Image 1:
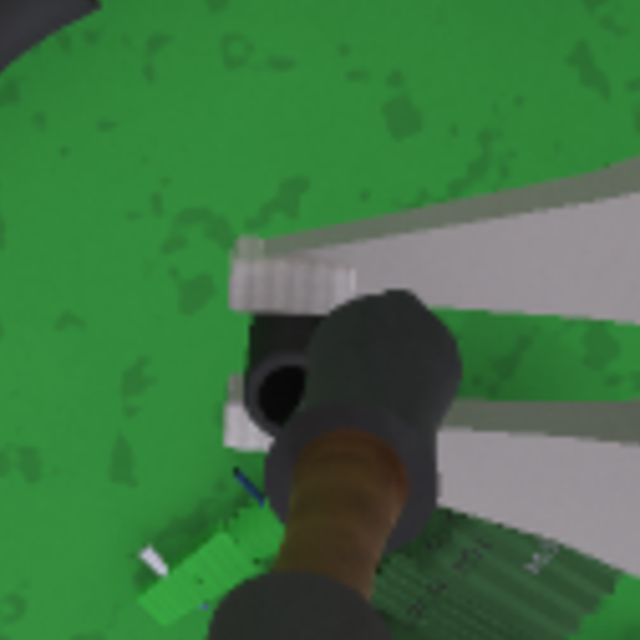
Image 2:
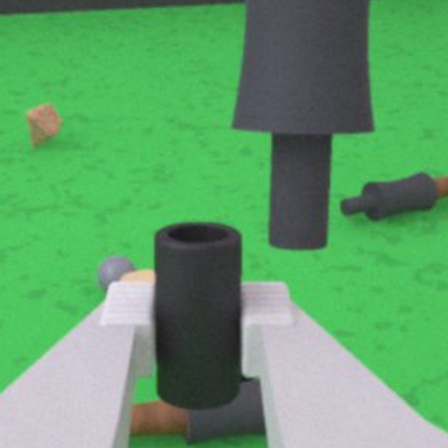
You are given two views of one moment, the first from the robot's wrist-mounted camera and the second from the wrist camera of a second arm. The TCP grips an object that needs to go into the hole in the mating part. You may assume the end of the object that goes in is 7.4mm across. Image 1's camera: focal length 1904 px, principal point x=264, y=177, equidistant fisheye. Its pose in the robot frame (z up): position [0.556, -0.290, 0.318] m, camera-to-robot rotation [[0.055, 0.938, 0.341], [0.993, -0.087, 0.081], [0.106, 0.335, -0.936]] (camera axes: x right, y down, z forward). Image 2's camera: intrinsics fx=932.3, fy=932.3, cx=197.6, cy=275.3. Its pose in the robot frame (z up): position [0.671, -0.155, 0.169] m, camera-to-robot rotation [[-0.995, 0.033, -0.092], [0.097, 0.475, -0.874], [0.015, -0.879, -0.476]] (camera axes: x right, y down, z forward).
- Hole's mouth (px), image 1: x=292, y=397
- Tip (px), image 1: x=398, y=317
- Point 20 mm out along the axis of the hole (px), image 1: x=287, y=478
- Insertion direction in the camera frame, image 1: [0.04, -0.34, 0.94]
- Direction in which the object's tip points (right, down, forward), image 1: [0.18, -0.32, 0.93]
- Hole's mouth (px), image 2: x=198, y=233
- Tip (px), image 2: x=297, y=245
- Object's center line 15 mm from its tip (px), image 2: x=302, y=123
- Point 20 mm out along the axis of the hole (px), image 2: x=198, y=86
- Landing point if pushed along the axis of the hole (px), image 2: x=296, y=261
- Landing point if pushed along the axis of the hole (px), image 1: x=397, y=309
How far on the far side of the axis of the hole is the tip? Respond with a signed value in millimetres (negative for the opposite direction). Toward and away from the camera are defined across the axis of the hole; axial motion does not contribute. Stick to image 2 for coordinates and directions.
-11
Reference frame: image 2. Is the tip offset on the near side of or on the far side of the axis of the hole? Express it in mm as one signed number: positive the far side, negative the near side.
-11
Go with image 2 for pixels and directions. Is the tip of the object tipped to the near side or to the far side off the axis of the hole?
Near side
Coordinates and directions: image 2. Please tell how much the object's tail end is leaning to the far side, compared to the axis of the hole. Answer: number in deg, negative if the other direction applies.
8
